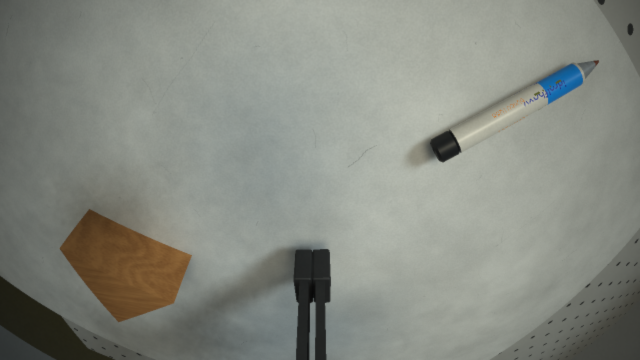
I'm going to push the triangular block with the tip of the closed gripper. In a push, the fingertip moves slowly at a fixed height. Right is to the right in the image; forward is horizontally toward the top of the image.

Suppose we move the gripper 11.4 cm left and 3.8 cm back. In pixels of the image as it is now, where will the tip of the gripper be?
(132, 291)

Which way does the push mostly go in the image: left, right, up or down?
left

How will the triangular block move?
It slides, and turns clockwise by about 10° (seen from above).
